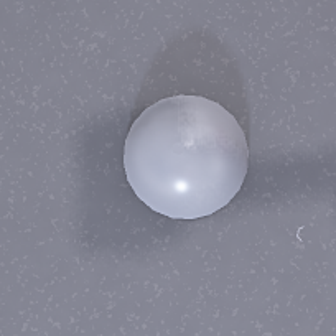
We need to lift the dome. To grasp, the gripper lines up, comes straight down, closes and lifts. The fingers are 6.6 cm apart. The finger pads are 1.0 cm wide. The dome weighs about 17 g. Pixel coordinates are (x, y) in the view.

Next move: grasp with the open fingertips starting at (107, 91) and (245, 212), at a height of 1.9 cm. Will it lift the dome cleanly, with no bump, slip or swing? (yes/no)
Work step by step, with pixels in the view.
Way in: clear.
The fingers overlap it by 0.4 cm from their tips.
They meet a corner or a slope.
That's too steep for friction to hold.
Answer: no
